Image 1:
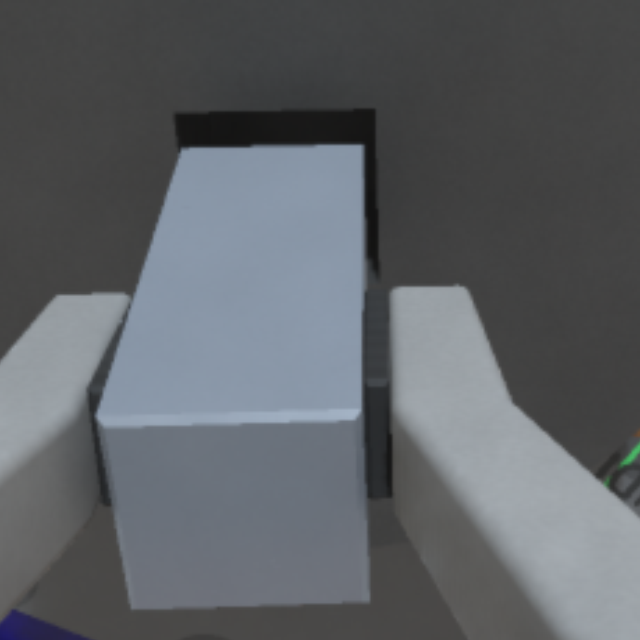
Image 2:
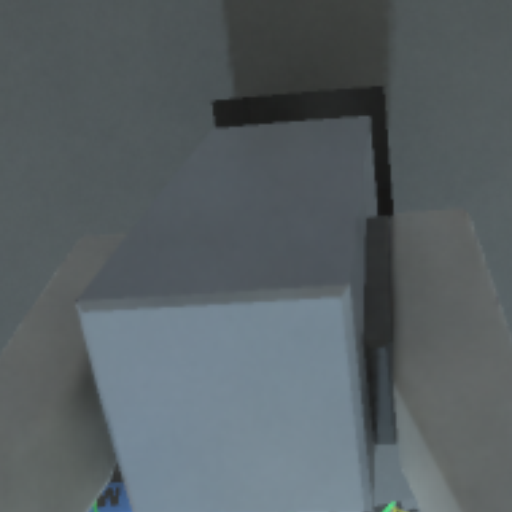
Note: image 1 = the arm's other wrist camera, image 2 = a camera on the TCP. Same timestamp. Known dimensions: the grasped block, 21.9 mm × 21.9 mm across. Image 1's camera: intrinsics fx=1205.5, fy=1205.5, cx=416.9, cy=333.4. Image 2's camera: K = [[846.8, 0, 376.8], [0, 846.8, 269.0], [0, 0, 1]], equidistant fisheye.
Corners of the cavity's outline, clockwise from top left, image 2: (211,100), (384,85), (396,248), (234,259)
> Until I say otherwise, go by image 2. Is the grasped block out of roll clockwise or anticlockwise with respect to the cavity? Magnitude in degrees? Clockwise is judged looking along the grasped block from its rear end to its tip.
0°
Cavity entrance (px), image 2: (305,175)
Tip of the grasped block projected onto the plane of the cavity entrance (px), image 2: (304,179)
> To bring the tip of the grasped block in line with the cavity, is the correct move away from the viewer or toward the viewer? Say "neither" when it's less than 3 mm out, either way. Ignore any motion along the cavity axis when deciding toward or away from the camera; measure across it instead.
neither
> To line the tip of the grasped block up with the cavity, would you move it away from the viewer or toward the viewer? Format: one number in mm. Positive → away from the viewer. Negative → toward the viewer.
-1
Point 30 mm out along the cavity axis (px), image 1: (264,318)
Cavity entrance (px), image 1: (281,202)
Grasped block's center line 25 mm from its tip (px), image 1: (265,327)
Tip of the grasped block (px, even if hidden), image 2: (299,195)
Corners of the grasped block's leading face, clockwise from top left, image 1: (188,151), (357,147), (362,292), (205,296)
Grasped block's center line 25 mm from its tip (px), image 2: (276,264)
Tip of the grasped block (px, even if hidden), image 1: (278,224)
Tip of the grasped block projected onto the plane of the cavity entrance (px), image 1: (282,198)
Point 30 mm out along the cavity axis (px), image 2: (282,251)
